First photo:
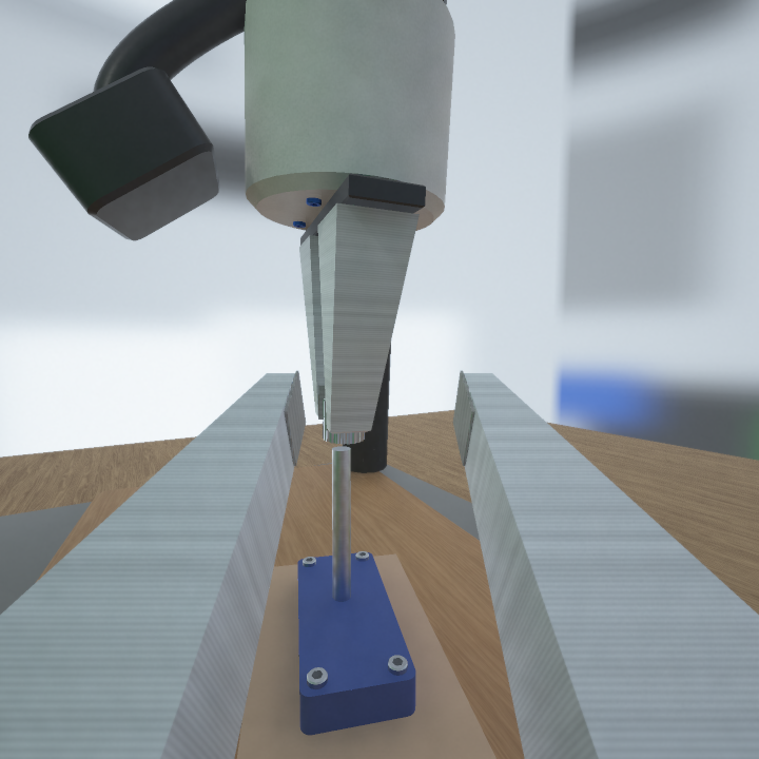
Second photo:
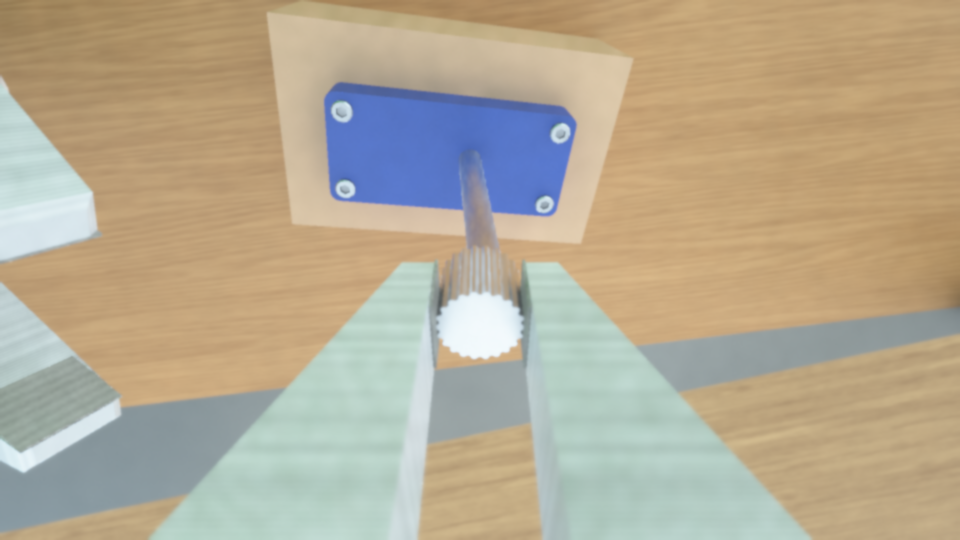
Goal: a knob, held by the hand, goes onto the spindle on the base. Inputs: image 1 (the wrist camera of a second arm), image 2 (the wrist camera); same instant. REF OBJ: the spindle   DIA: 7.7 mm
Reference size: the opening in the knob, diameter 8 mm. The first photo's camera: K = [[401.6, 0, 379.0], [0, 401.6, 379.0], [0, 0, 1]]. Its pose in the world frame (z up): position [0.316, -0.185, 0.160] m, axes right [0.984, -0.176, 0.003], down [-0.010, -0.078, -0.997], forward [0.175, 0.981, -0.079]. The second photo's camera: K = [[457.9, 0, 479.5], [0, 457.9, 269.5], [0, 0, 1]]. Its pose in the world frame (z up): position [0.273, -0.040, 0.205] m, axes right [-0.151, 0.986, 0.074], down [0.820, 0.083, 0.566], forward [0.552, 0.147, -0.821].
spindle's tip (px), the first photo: (341, 448)
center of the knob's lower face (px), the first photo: (343, 438)
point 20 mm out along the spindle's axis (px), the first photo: (341, 400)
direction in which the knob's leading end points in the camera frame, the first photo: [-0.04, 0.99, 0.14]
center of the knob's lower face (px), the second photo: (480, 278)
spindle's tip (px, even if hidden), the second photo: (485, 263)
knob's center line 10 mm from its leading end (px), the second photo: (480, 307)
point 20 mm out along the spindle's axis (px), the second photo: (494, 321)
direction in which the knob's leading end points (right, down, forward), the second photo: [0.00, -0.58, 0.82]
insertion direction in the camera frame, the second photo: [-0.07, -0.57, 0.82]
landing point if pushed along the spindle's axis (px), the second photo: (478, 266)
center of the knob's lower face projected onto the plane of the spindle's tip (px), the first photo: (343, 449)
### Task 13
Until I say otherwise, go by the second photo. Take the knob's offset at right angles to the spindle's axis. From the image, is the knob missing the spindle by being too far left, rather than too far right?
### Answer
Yes
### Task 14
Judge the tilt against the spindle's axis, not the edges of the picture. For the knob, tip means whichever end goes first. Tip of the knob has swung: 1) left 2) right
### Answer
2
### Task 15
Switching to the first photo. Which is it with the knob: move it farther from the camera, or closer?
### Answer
Move it farther from the camera, 1 mm.
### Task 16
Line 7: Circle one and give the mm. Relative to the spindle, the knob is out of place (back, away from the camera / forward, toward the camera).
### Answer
Forward, toward the camera, 1 mm
